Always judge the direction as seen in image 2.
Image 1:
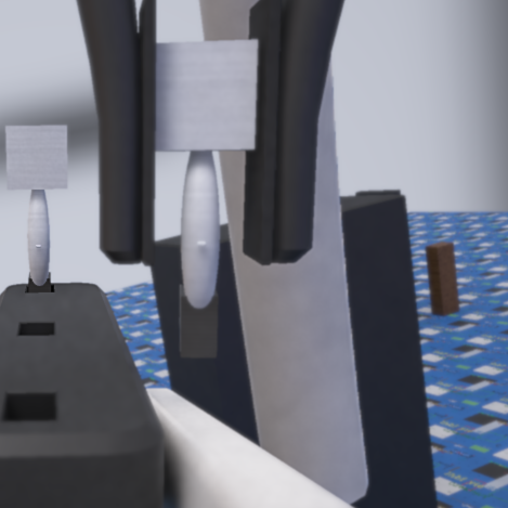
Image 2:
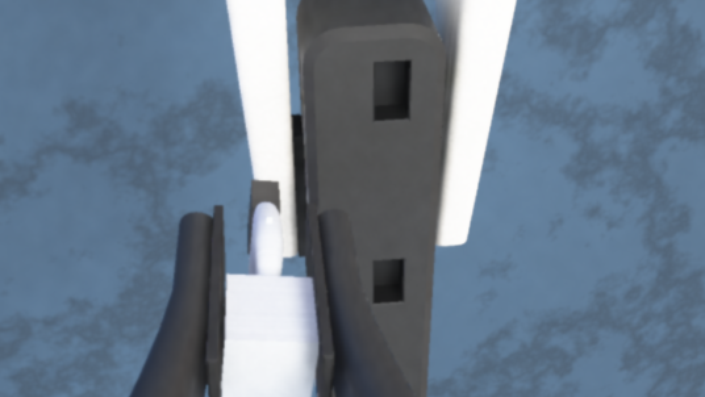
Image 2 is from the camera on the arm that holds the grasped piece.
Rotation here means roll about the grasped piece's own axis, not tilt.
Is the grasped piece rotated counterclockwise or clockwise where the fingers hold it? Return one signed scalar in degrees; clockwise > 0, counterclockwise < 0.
+5.1
